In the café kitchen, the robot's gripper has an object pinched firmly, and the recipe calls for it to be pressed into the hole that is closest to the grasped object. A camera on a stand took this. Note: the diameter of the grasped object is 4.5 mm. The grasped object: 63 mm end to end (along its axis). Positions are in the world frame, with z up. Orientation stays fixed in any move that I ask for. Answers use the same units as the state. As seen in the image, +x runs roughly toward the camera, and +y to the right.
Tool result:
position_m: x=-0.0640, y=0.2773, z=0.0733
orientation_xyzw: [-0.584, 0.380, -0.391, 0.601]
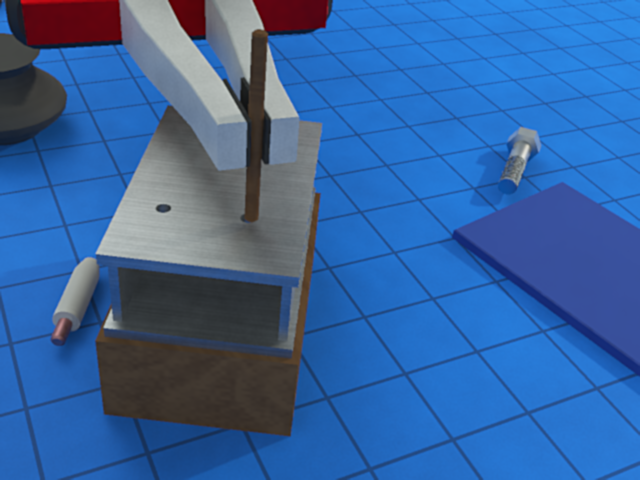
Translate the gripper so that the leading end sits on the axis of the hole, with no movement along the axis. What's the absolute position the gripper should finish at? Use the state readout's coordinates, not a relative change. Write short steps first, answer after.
Now at x=-0.0640, y=0.2773, z=0.0733
Move by x=-0.0028, y=-0.0015, z=0.0000
x: -0.0640 - 0.0028 = -0.0668
y: 0.2773 - 0.0015 = 0.2758
z: 0.0733 + 0.0000 = 0.0733
So: x=-0.0668, y=0.2758, z=0.0733

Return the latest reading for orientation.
[-0.584, 0.380, -0.391, 0.601]

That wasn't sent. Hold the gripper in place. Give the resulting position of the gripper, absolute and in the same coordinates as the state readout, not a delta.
x=-0.0640, y=0.2773, z=0.0733
